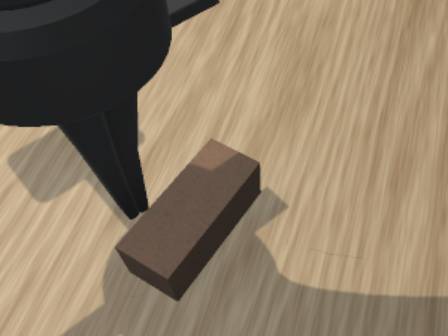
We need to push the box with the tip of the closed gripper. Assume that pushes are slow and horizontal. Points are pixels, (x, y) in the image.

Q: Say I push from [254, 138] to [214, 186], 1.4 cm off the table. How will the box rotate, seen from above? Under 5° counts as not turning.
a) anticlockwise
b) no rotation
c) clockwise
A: b
